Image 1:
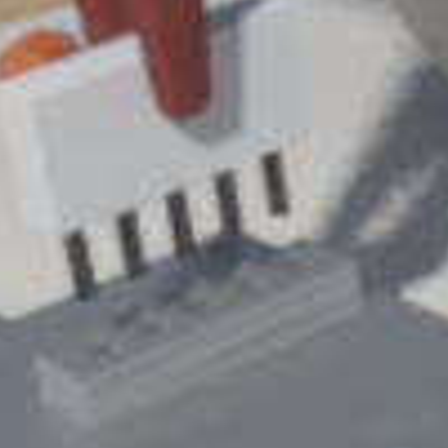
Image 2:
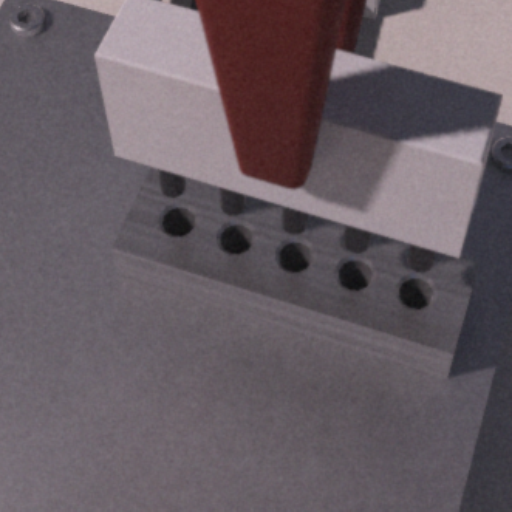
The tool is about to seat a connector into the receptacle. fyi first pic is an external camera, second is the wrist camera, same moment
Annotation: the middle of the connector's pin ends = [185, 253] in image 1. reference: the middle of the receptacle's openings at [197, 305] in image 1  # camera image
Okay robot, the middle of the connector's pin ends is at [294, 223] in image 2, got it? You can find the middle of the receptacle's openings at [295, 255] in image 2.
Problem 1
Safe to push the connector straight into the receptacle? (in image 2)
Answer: Yes. It's lined up and straight, so slide it straight in.
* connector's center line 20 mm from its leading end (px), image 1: [160, 117]
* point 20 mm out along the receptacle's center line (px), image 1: [172, 172]
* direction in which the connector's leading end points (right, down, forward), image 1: [0.17, 0.93, 0.34]
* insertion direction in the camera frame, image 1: [0.17, 0.92, 0.34]
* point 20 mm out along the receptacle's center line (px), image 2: [296, 172]
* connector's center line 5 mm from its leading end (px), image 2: [295, 202]
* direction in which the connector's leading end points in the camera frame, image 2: [-0.03, 0.58, 0.81]
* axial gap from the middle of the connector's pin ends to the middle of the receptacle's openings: 7.9 mm
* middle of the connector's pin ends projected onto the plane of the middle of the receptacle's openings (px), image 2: [294, 253]
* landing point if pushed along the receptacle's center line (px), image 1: [195, 305]
